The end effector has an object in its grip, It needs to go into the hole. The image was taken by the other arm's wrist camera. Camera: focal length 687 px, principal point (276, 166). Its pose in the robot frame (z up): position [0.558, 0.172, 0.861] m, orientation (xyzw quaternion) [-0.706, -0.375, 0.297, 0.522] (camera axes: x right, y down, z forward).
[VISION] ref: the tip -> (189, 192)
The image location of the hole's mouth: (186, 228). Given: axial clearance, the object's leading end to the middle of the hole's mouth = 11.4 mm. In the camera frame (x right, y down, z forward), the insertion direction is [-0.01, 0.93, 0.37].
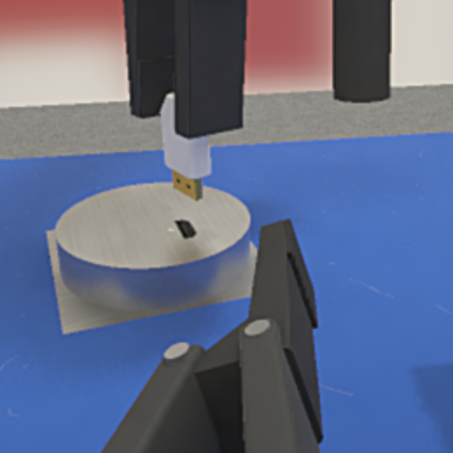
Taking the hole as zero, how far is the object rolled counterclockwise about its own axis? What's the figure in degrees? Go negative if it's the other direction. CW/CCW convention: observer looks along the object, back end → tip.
20
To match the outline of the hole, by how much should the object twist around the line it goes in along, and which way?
Clockwise, 20°.
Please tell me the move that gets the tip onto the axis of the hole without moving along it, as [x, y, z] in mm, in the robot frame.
[3.3, -3.5, -0.4]
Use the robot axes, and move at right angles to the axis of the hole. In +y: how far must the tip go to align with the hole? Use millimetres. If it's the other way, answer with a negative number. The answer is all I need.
-3.5
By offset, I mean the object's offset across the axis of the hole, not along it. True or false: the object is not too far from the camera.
False
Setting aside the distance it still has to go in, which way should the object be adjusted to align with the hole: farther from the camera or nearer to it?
Nearer
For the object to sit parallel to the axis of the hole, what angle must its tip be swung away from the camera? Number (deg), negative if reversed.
-2
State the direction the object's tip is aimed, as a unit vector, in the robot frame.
[-0.12, 0.07, -0.99]
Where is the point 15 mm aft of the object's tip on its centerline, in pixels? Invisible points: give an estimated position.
(186, 152)
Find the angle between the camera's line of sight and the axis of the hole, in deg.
63
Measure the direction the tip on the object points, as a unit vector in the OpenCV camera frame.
[0.02, 0.91, 0.41]
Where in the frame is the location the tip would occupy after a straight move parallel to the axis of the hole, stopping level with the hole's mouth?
(191, 222)
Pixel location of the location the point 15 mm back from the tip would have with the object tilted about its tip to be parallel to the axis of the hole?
(188, 152)
